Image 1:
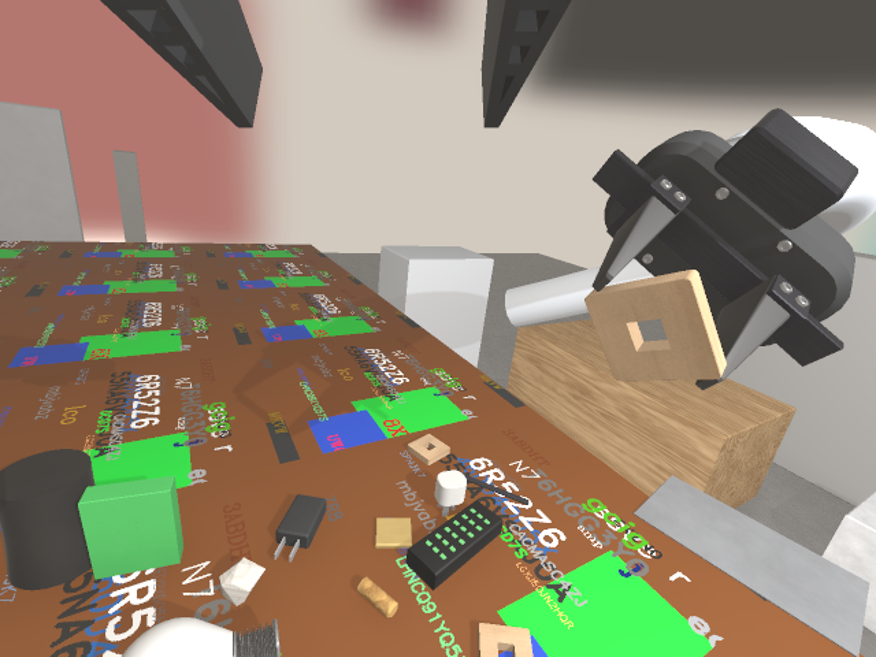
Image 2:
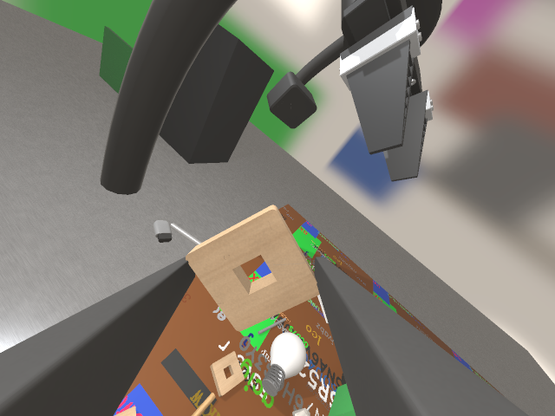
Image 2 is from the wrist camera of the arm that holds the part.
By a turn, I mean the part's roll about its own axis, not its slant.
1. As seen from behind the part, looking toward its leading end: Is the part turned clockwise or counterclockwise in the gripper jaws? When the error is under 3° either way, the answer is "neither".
counterclockwise
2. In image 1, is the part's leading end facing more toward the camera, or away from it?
toward
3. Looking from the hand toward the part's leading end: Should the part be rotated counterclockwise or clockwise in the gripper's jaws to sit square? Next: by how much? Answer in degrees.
29° clockwise
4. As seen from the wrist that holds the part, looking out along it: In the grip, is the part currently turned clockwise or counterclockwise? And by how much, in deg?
29° counterclockwise
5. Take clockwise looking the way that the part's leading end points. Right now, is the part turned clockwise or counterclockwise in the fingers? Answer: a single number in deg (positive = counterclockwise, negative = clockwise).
29
